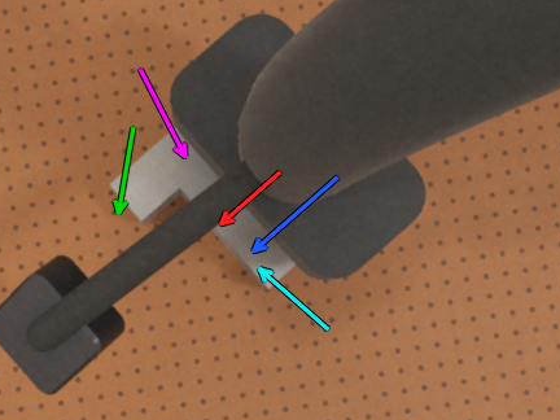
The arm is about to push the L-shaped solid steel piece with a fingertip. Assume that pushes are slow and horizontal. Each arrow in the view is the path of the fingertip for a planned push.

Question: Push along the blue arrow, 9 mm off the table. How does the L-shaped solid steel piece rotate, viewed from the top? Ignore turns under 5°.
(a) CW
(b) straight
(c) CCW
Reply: a
